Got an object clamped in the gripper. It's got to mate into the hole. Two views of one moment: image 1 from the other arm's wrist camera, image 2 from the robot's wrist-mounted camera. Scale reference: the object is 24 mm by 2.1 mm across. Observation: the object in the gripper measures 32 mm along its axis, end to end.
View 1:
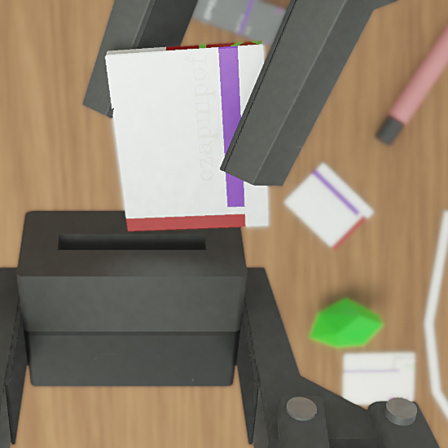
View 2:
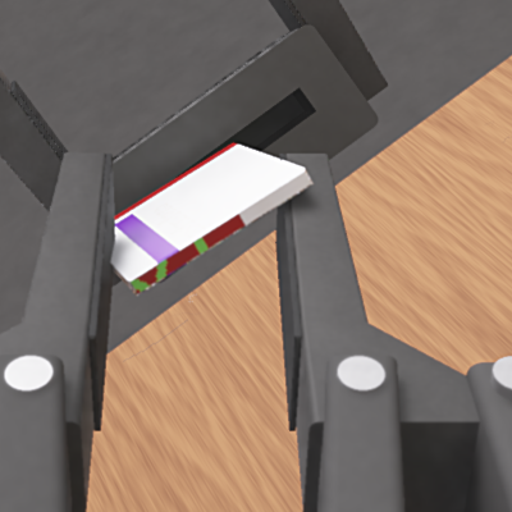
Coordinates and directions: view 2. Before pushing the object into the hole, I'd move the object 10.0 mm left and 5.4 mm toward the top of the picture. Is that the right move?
No. That move goes the wrong way. Tilt the object's tail end 11 degrees left and 4 degrees toward the top of the picture, pivoting on its leading end. Turn it 5 degrees counterclockwise, as seen from its tail end. Move the object 10.0 mm right and 5.4 mm toward the top of the picture. Then slide it straight in.
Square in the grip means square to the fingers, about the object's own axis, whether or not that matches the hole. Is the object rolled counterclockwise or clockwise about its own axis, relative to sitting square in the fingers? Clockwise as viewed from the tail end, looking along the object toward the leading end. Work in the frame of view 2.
counterclockwise
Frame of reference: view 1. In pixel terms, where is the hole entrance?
(131, 242)
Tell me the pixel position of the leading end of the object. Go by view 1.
(197, 226)
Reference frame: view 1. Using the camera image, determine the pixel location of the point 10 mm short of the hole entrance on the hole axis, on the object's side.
(131, 198)
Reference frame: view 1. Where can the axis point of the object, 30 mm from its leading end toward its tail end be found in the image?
(184, 60)
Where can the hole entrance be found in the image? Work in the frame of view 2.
(233, 153)
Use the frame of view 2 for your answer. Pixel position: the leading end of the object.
(163, 194)
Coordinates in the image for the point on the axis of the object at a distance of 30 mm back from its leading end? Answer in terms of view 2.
(217, 228)
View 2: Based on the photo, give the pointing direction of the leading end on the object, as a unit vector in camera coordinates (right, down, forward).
[-0.25, -0.09, 0.96]
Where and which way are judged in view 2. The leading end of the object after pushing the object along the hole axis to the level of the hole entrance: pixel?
(162, 192)
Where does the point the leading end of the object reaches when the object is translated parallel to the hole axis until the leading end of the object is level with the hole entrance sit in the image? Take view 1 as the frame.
(196, 247)
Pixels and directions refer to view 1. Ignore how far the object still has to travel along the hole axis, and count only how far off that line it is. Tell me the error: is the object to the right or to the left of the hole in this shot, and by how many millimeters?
To the right, 11.4 millimeters
